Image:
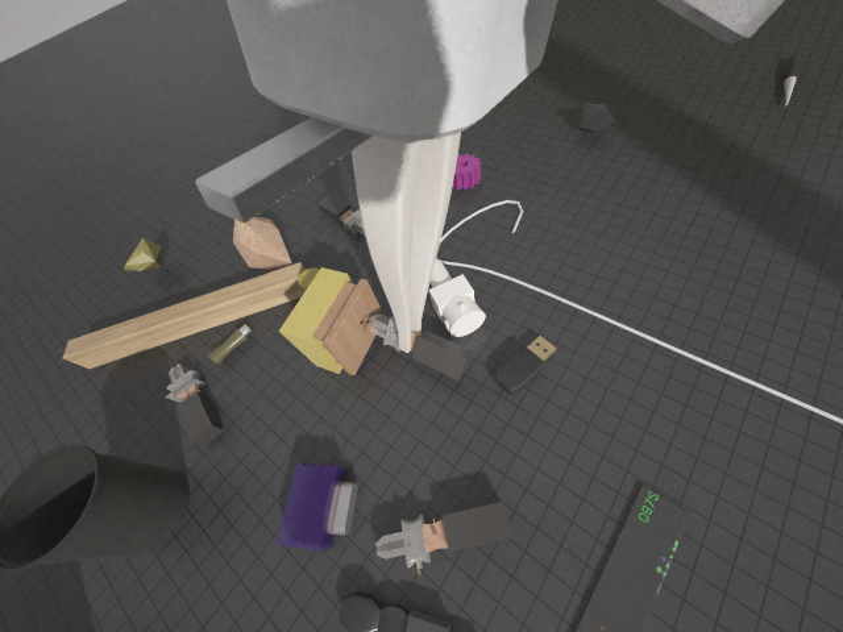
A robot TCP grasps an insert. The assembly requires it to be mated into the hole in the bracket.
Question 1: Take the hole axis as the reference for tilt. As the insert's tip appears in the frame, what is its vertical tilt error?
Tip tilted up

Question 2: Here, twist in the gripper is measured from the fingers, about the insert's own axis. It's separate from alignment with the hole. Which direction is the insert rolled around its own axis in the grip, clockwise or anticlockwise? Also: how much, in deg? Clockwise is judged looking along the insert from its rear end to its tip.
Can't tell exactly from this view: somewhere between 40 deg clockwise and 1 deg anticlockwise. I'd look again from closer, or from another side.

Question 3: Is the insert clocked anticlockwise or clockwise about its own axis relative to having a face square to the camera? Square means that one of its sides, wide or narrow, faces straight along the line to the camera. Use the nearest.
anticlockwise

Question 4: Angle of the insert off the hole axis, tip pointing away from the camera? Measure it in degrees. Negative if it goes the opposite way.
-4

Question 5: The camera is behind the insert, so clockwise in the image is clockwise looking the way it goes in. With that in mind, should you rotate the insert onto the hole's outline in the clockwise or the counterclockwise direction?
Rotate it in the counterclockwise direction.

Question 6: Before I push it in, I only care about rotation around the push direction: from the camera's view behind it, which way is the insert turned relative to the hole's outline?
Clockwise
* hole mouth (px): (364,323)
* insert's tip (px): (370,320)
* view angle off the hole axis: 61 deg
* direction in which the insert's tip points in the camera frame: [-0.87, -0.41, 0.26]
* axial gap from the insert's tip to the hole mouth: 2.5 mm
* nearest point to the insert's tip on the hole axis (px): (368,324)
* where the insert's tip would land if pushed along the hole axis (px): (367,319)
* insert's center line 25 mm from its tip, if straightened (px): (408,331)
